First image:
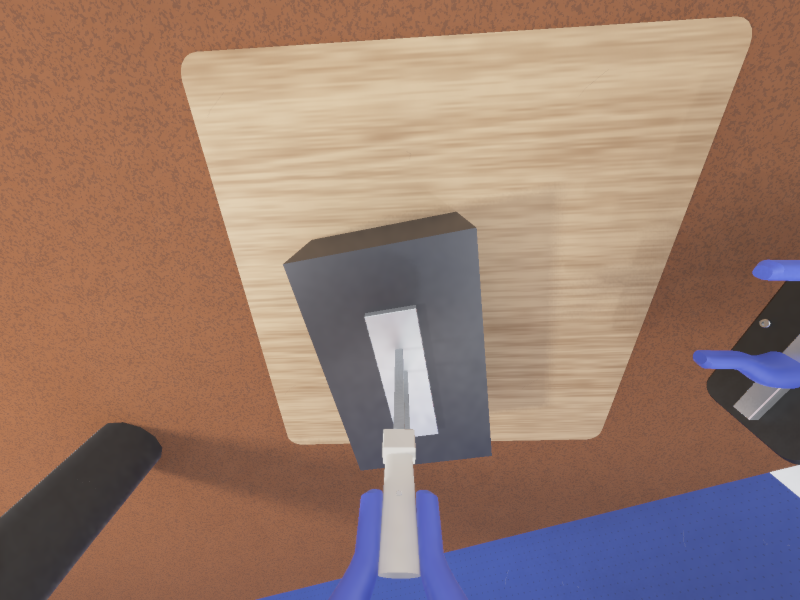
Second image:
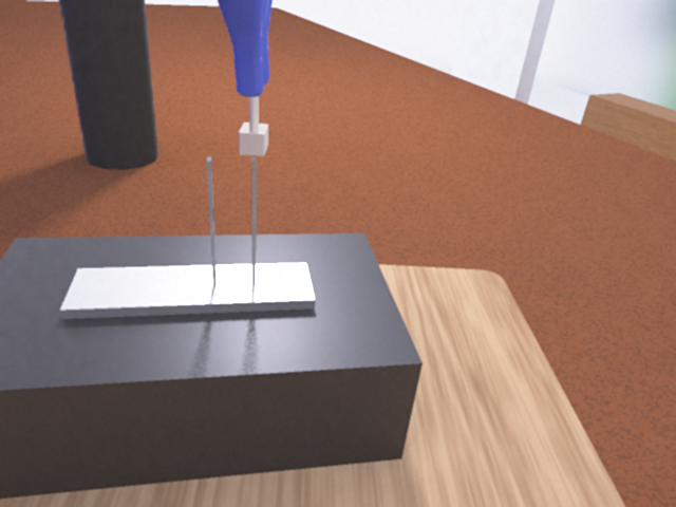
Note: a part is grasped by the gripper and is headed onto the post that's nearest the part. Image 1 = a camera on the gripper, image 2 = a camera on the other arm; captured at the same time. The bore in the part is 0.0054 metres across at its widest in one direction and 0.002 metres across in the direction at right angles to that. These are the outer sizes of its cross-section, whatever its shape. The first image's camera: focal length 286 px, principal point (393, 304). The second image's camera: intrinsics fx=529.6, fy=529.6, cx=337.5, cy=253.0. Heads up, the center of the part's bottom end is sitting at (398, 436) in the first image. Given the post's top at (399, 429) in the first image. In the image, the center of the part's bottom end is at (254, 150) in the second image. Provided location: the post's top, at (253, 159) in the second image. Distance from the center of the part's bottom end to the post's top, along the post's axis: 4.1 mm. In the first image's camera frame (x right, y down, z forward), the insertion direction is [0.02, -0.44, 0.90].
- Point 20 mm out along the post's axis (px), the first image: (399, 471)
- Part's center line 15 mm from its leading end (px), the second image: (254, 114)
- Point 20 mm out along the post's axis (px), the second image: (253, 112)
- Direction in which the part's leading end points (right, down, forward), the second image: [-0.08, 0.86, 0.51]
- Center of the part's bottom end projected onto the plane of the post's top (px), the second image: (254, 159)
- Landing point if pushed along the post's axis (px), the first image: (398, 429)
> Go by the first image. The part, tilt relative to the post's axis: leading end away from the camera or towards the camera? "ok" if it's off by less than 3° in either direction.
ok
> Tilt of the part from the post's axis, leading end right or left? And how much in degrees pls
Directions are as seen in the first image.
0°
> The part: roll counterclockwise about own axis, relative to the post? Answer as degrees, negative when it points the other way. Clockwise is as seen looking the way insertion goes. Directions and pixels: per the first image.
-10
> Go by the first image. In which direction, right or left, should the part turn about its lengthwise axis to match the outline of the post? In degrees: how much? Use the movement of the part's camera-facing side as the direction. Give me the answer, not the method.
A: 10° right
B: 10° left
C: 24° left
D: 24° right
B
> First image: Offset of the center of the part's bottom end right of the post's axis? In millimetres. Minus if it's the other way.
-0.1
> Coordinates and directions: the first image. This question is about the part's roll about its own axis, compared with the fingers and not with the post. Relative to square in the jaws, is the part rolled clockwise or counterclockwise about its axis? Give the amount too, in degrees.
0°
